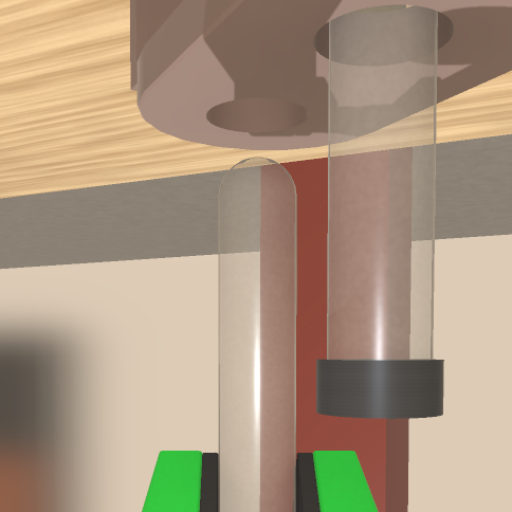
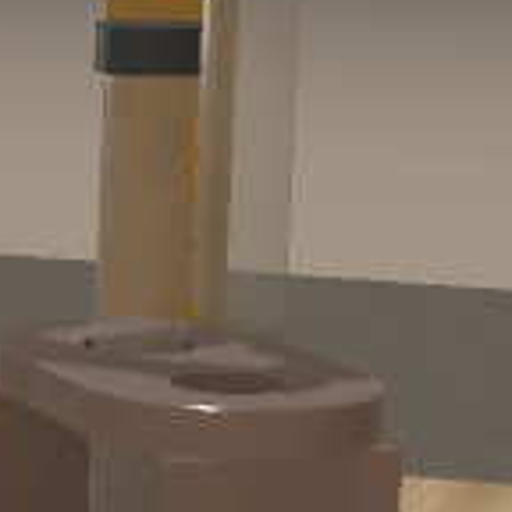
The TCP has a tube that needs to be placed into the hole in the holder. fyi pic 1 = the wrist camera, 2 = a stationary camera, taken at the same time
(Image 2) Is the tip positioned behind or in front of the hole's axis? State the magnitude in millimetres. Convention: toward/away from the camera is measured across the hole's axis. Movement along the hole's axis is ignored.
0.4 mm in front
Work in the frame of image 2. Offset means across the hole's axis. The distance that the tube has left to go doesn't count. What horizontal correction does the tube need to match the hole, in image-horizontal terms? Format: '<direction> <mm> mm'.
left 0.6 mm
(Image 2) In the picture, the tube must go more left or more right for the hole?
More left
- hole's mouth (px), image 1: (257, 116)
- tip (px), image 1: (257, 159)
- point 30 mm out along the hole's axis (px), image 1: (257, 315)
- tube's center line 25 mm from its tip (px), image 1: (257, 322)
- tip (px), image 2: (236, 336)
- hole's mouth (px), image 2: (229, 383)
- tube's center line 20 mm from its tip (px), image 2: (243, 179)
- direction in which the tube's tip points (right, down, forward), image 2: [-0.03, 0.96, 0.26]
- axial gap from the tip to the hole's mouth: 6.2 mm
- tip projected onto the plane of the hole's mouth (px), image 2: (234, 384)
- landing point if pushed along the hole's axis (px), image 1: (257, 118)
